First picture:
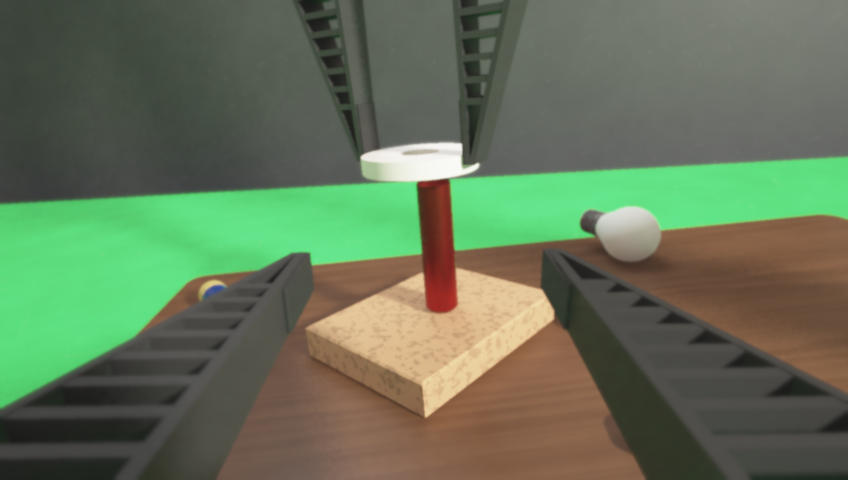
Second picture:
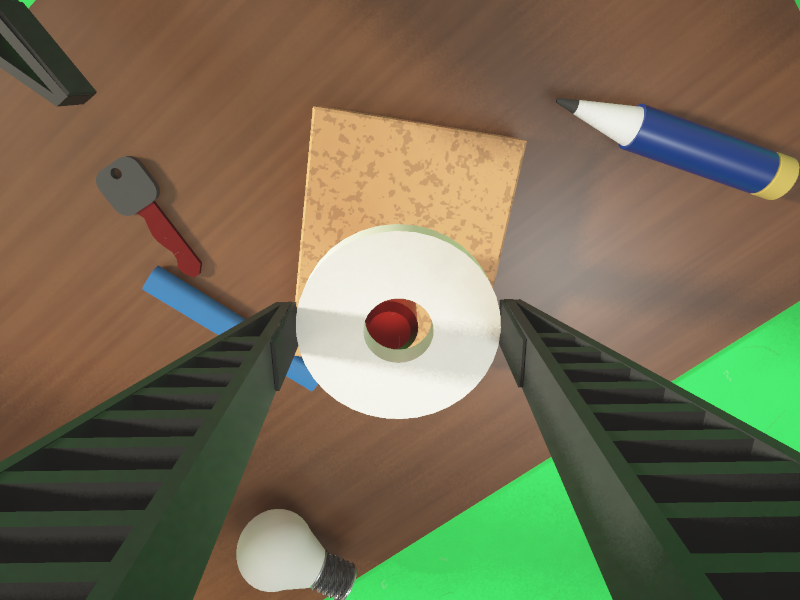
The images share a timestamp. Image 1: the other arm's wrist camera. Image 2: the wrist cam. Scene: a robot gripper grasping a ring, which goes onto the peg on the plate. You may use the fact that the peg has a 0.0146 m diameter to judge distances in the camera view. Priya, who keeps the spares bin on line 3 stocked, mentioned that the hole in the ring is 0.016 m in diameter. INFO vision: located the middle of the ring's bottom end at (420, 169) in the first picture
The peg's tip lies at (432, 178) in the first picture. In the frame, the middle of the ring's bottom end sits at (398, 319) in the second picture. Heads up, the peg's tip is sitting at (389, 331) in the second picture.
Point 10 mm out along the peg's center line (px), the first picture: (431, 153)
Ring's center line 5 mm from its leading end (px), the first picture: (419, 157)
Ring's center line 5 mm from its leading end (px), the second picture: (398, 327)
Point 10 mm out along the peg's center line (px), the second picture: (388, 348)
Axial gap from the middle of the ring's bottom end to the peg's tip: 4.4 mm
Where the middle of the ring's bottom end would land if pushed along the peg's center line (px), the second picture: (398, 312)
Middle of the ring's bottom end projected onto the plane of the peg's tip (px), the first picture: (421, 180)
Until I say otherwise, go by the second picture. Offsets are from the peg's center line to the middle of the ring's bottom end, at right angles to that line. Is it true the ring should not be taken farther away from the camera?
No
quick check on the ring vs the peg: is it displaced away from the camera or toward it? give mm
toward the camera, 5.1 mm
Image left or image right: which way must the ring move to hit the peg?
Image left
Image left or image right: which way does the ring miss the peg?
Image right
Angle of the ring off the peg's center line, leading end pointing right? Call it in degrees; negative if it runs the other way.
0.0
